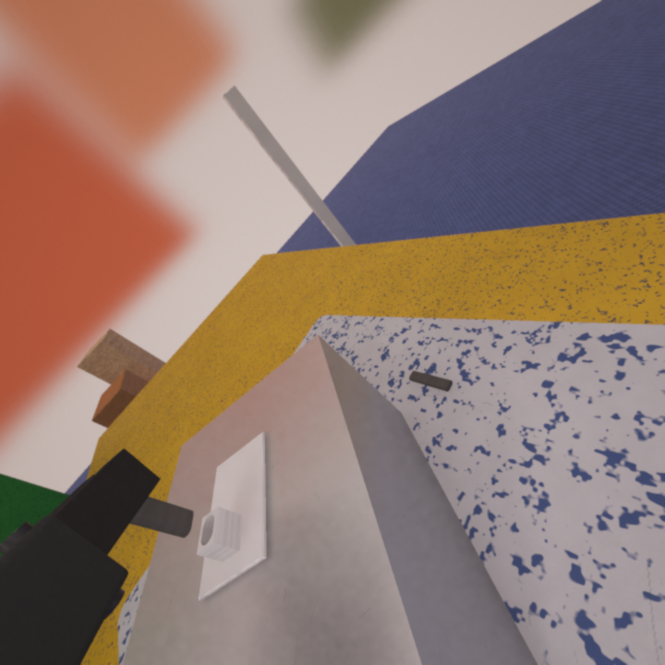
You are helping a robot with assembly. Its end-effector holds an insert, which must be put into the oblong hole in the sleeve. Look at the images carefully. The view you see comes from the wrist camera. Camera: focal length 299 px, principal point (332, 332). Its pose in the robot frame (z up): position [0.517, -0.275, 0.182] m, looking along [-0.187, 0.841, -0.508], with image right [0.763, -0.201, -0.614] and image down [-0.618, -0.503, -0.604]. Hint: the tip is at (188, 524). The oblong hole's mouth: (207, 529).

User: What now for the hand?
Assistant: Twist the insert 3 deg clockwise, as seen from its rear end. Then slide it straight in.
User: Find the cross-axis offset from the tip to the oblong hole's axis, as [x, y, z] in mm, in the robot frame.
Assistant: [0.3, 0.0, 0.0]
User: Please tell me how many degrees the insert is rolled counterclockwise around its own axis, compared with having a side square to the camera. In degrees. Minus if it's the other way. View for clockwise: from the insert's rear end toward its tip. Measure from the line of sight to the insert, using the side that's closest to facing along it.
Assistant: 35
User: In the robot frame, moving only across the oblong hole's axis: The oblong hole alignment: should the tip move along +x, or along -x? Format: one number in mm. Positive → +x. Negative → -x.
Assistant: 0.3
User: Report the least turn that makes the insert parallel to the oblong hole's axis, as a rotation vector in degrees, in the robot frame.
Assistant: [0, 2, 0]
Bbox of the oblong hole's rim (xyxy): [200, 514, 214, 545]
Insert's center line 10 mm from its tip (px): (162, 516)
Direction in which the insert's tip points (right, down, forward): [0.65, 0.58, 0.50]
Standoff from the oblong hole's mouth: 7.8 mm
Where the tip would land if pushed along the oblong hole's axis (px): (207, 530)
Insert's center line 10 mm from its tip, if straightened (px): (162, 515)
